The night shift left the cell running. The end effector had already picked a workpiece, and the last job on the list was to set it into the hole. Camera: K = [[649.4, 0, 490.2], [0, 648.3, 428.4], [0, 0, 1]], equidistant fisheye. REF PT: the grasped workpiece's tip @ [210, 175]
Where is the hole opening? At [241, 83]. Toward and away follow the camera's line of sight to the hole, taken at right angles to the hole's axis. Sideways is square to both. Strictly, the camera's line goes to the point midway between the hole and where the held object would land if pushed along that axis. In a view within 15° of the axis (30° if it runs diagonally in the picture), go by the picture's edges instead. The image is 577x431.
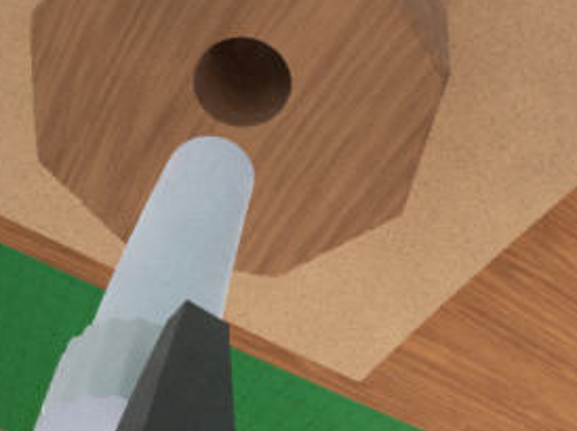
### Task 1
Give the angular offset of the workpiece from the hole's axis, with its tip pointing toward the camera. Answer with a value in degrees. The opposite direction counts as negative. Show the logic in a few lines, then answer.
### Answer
If it were straight, the workpiece would be seen about 35° from end-on
It's seen about 28° from end-on
Its rear end leans 35 - 28 = 7° toward the camera, so its tip points away from the camera
Final answer: -7
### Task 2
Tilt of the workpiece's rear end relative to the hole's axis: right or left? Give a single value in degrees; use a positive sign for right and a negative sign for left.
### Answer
+2
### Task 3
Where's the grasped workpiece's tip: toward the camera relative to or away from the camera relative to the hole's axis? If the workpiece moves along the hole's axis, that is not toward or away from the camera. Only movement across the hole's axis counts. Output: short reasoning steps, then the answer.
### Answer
Tip at [210, 175], hole at [241, 83]
Gap along the axis ≈ 17.0 mm
Pushed straight in, it lands at [232, 131]
Its miss has a component of 47.4 px away from the camera
Scale that way ≈ 4.44 px/mm
Offset = 47.4 / 4.44 = 10.7 mm
Final answer: away
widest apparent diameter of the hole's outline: 99 px
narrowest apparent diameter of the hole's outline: 89 px
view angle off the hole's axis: 27°
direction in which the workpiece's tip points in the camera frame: [-0.17, -0.75, 0.64]
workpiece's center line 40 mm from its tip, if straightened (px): [144, 332]
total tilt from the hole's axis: 8°
